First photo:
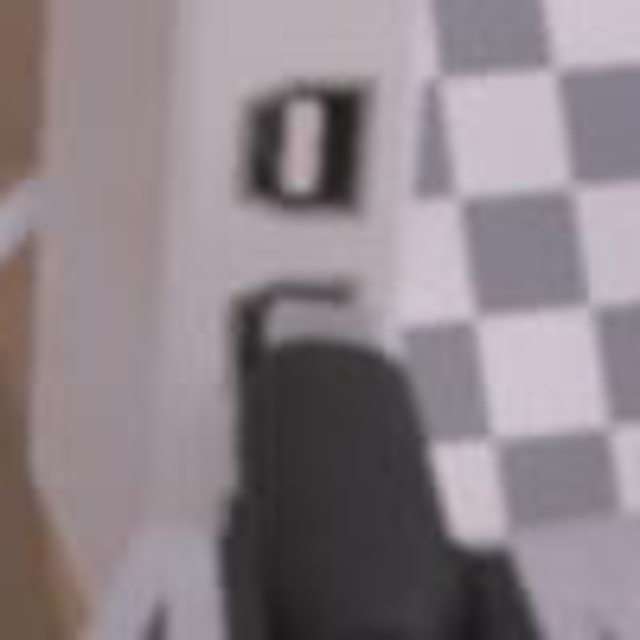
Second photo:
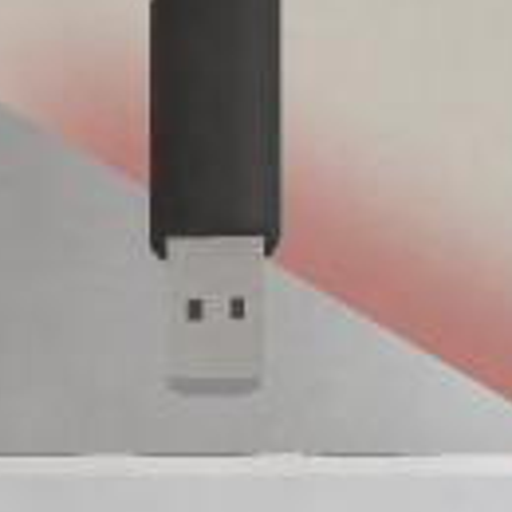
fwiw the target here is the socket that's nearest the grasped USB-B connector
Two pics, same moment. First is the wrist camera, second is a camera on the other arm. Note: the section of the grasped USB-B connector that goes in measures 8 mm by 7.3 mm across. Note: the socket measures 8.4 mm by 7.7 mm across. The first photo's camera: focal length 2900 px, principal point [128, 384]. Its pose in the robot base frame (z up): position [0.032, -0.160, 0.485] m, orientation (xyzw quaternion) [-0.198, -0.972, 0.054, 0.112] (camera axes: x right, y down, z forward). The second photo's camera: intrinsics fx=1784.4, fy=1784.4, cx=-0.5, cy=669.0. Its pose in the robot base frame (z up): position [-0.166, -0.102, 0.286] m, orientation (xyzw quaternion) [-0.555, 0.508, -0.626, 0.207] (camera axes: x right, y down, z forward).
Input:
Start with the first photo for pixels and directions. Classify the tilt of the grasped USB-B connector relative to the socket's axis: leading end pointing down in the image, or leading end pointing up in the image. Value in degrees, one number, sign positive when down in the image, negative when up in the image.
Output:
1
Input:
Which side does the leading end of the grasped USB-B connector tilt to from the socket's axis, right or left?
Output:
Right
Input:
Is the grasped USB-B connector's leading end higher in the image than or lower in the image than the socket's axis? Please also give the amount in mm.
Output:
Higher, 2 mm
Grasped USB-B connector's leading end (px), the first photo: [313, 354]
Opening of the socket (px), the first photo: [290, 347]
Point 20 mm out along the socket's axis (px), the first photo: [365, 452]
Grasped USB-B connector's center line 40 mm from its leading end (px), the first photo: [353, 592]
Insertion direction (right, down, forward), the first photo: [-0.19, -0.35, 0.92]
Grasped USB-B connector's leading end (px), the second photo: [214, 387]
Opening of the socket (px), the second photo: [195, 456]
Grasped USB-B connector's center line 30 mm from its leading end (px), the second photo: [215, 39]
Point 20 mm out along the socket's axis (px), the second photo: [198, 214]
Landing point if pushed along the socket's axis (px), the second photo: [213, 456]
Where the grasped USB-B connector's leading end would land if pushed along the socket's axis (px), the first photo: [292, 326]
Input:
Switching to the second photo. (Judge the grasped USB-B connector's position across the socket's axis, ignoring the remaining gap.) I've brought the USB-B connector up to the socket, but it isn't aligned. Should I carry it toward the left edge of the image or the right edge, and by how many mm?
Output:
The left edge, 2 mm
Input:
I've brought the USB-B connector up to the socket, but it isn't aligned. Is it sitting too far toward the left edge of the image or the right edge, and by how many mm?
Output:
The right edge, 2 mm
